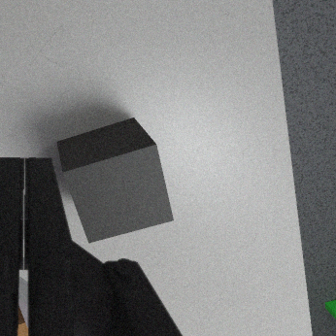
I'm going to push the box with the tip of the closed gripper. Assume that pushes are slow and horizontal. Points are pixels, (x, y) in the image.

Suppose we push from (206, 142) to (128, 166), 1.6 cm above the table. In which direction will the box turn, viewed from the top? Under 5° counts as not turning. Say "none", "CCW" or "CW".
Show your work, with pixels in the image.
In the image, it goes mostly left.
The center of mass is at (111, 178). Projected to the push's height, it's at (109, 172).
The push's line passes through the center of mass.
Pushing left, through the center of mass, slides it with almost no turn.
Answer: none
